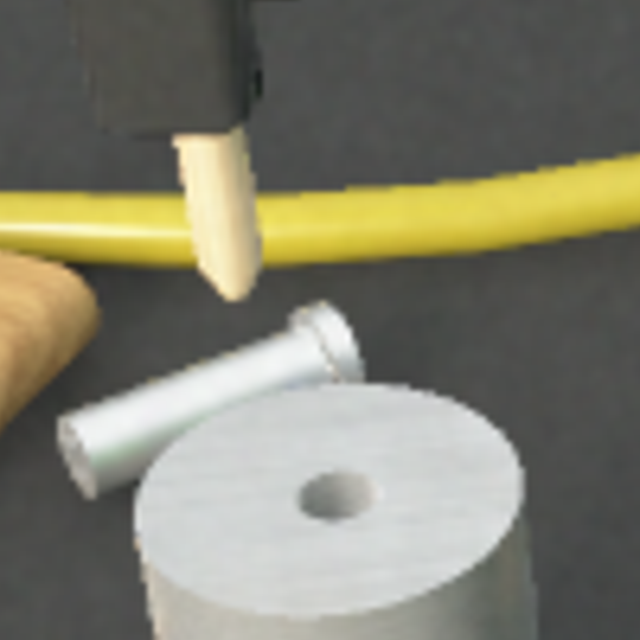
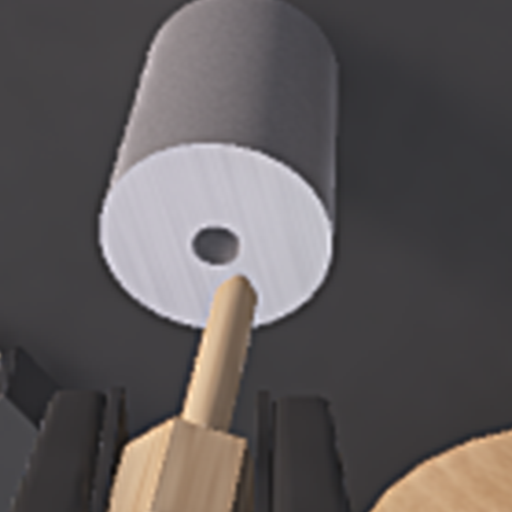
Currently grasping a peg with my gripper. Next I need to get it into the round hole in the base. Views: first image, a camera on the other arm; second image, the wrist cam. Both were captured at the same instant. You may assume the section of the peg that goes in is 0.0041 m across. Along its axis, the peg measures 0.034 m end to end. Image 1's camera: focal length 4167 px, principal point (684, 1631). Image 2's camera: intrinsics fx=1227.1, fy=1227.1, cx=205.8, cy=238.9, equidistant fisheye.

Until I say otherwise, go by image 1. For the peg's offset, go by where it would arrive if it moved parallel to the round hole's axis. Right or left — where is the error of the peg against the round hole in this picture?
Left
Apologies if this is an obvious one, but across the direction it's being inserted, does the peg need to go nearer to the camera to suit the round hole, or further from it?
nearer
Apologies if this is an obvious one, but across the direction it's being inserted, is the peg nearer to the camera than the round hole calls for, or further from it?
further
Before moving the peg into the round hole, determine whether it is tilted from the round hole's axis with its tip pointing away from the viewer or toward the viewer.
Away
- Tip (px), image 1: (236, 291)
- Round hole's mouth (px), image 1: (338, 495)
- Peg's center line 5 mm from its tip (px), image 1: (224, 221)
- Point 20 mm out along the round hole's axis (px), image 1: (297, 210)
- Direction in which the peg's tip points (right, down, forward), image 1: [0.05, 0.58, 0.81]
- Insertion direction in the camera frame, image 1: [0.06, 0.64, 0.77]
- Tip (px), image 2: (240, 280)
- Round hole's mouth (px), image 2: (216, 246)
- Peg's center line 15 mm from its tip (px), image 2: (213, 390)
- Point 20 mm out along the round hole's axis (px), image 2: (194, 376)
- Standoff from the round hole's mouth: 12 mm
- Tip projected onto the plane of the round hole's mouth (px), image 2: (250, 205)
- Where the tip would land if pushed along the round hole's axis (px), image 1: (262, 460)
